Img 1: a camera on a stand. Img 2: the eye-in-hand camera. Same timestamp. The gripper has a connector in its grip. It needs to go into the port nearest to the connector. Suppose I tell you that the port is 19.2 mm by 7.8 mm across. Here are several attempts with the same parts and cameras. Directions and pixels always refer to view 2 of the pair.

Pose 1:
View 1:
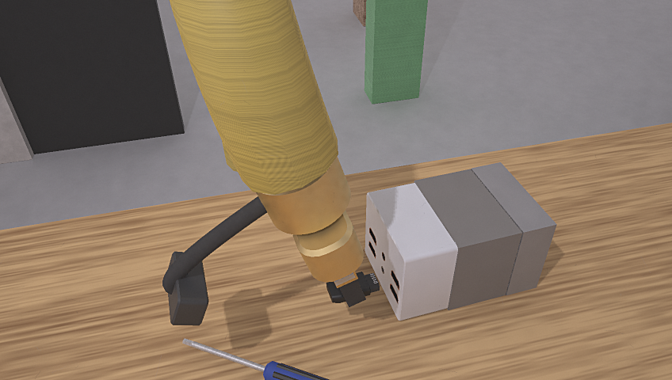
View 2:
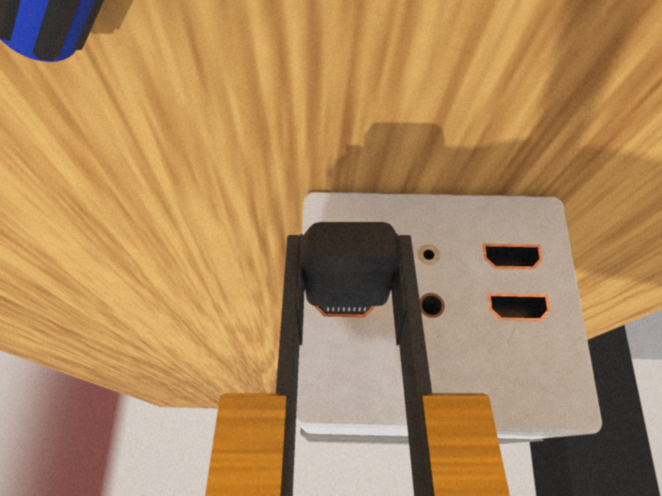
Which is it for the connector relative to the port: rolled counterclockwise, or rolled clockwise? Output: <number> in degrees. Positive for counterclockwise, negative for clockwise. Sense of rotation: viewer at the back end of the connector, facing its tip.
1

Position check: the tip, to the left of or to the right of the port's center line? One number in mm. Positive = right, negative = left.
0

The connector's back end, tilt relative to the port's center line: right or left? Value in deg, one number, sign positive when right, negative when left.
0

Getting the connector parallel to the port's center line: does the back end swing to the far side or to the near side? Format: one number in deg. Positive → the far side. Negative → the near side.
-1

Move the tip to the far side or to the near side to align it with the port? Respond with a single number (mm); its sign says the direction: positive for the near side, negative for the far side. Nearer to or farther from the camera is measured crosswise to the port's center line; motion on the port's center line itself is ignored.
-5

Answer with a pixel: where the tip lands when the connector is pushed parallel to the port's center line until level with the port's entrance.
[344, 316]

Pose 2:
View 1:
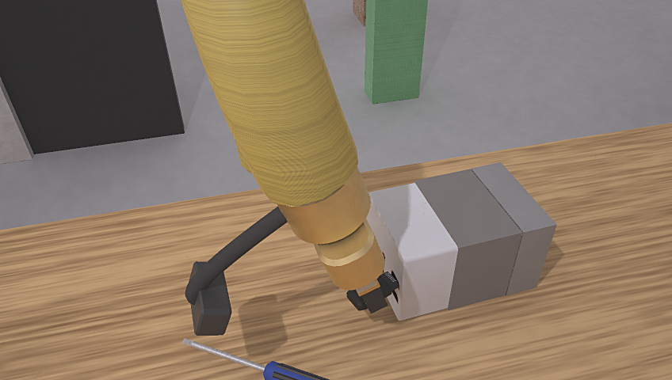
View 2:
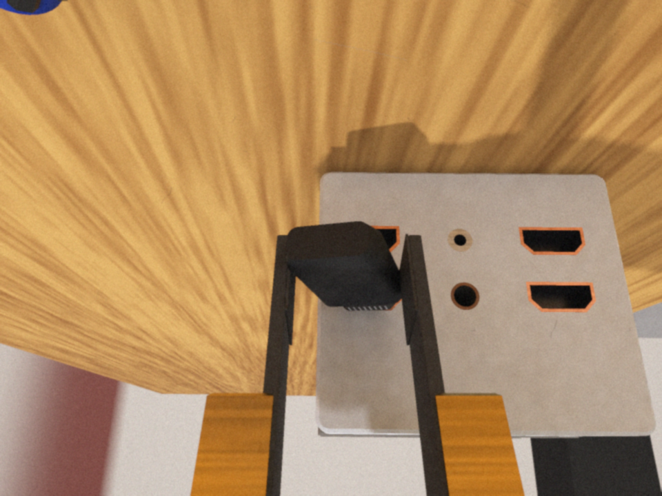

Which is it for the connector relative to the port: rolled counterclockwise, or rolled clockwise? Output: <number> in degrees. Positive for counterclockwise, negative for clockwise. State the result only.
-2

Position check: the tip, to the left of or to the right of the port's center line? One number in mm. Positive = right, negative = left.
1

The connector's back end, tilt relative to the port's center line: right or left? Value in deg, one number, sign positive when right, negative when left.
-17

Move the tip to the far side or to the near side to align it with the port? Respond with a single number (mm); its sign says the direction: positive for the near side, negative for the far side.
-2

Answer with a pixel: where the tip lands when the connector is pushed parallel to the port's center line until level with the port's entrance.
[368, 301]

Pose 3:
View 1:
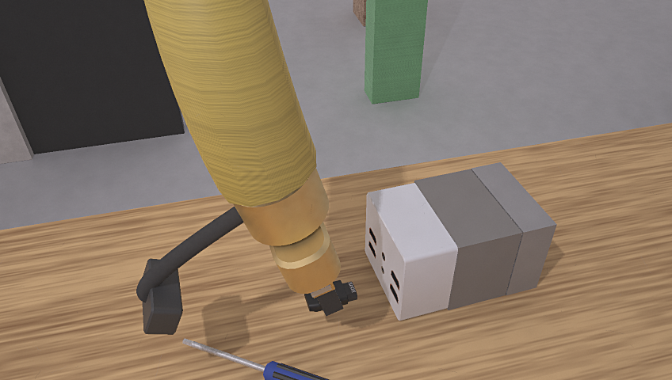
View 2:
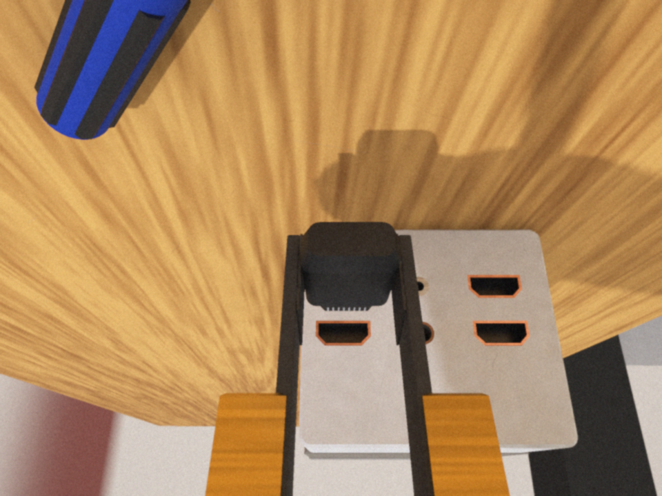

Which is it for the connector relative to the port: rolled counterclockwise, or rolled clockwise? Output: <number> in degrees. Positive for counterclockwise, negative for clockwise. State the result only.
0

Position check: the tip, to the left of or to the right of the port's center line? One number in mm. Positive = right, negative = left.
0

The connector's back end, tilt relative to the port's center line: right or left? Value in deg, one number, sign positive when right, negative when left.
0

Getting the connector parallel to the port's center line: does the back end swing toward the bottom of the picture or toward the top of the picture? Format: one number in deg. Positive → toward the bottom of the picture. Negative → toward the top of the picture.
0

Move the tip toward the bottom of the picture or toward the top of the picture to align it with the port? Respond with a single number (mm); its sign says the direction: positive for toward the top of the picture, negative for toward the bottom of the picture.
0

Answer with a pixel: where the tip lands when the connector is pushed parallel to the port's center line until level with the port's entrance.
[343, 333]

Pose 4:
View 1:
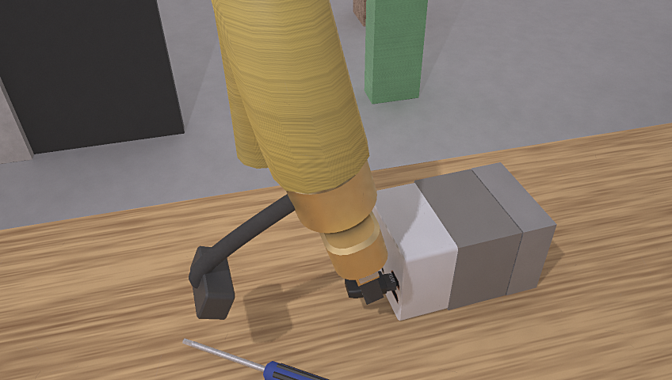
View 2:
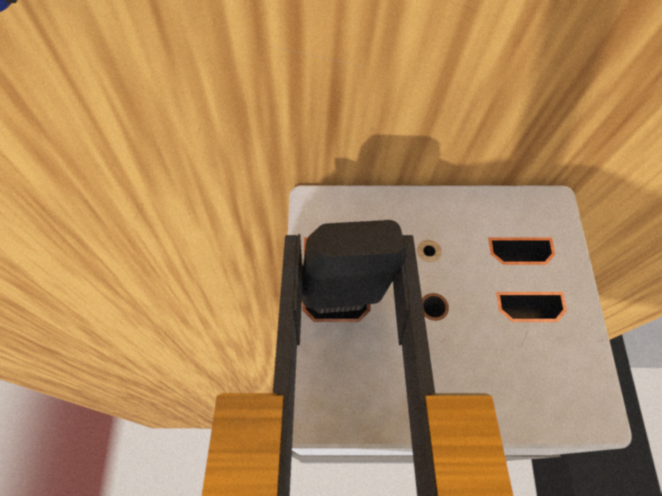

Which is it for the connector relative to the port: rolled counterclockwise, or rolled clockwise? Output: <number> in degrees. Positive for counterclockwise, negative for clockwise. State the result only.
7

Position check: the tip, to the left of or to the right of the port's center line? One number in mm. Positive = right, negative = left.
0

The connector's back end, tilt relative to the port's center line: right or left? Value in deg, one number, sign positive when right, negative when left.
6

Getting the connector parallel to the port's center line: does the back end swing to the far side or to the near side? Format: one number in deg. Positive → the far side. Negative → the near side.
0

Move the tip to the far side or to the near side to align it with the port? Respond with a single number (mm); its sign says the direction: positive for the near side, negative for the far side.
2

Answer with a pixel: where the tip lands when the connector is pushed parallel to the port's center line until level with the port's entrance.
[337, 301]

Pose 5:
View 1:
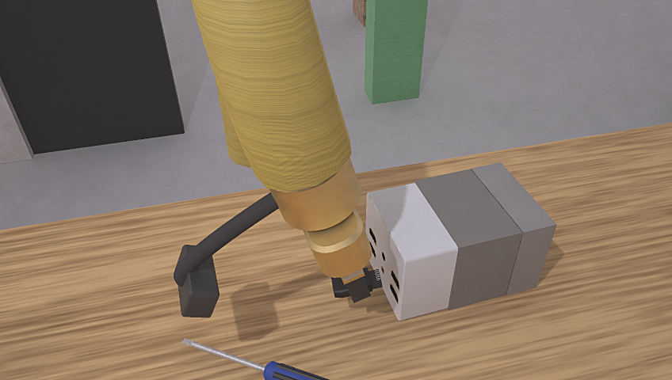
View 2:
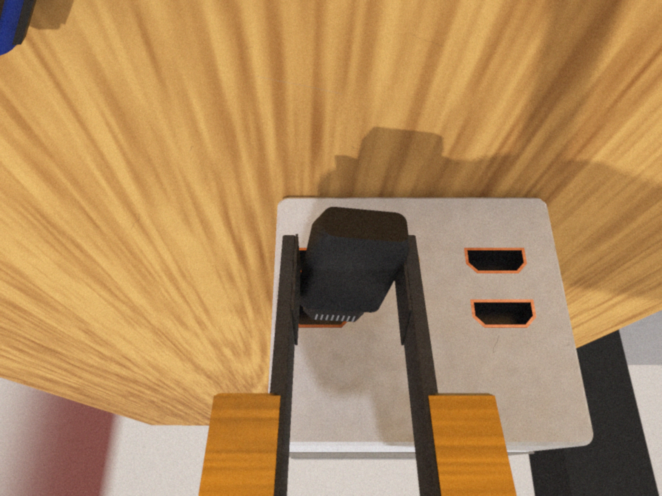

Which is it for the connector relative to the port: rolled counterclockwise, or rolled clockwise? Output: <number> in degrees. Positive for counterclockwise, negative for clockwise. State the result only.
0

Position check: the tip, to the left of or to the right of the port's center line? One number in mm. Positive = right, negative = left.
4

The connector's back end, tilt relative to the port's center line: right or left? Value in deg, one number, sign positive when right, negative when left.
10

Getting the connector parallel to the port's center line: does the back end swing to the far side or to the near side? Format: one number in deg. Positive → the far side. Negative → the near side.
-9

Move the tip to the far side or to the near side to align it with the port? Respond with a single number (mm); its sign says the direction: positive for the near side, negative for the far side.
-3

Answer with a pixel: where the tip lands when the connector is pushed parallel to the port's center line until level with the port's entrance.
[333, 322]
